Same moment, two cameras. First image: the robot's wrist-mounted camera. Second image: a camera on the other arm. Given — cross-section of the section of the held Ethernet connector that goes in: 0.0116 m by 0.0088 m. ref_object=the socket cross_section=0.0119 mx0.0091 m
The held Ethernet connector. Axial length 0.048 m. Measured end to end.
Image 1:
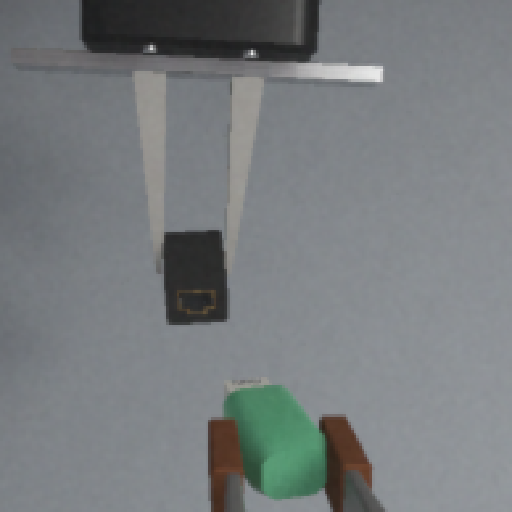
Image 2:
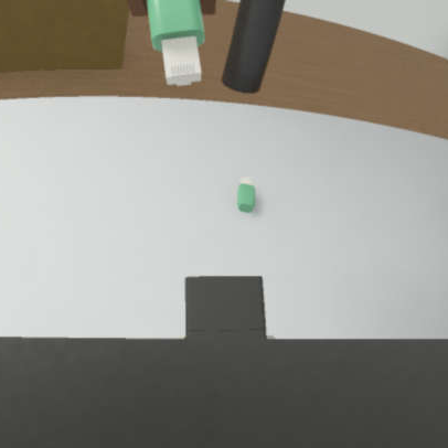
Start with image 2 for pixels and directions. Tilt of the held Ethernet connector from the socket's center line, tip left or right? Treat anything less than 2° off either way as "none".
right

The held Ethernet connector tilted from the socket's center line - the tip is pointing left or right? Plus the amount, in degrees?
right, 6°

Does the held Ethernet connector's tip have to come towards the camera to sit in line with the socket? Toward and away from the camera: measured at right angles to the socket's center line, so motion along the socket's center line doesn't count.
no

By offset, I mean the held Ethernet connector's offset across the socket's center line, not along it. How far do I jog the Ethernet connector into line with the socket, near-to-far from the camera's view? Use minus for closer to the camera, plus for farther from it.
+22 mm

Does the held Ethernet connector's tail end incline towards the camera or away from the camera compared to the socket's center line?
towards

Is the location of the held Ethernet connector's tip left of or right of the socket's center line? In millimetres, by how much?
left, 10 mm

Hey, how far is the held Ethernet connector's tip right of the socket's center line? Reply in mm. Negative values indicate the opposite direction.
-10
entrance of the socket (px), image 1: (196, 300)
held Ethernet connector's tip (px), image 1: (245, 390)
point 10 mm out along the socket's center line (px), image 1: (197, 317)
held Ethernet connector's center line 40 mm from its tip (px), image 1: (284, 456)
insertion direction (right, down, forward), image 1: [-0.09, -0.62, 0.78]
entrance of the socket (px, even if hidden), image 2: (221, 289)
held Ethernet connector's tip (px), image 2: (183, 79)
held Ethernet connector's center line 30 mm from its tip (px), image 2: (173, 7)
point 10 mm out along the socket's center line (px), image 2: (220, 259)
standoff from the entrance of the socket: 68 mm
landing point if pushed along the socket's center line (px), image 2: (184, 261)
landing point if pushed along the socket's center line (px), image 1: (226, 249)

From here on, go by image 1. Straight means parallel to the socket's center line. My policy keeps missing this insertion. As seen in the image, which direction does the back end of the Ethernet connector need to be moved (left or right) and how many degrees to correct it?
Left, 8 degrees

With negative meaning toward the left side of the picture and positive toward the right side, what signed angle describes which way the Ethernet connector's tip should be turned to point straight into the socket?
+8°

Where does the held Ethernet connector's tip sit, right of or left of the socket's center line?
right

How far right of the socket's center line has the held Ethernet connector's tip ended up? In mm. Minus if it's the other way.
12
